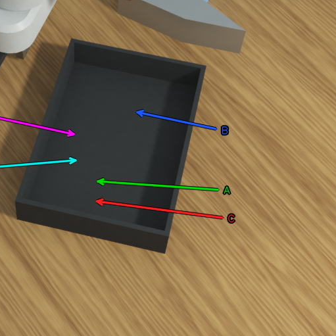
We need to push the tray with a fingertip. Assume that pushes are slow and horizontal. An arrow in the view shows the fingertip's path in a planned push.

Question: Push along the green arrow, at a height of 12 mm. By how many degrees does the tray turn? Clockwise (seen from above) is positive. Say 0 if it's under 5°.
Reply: 31
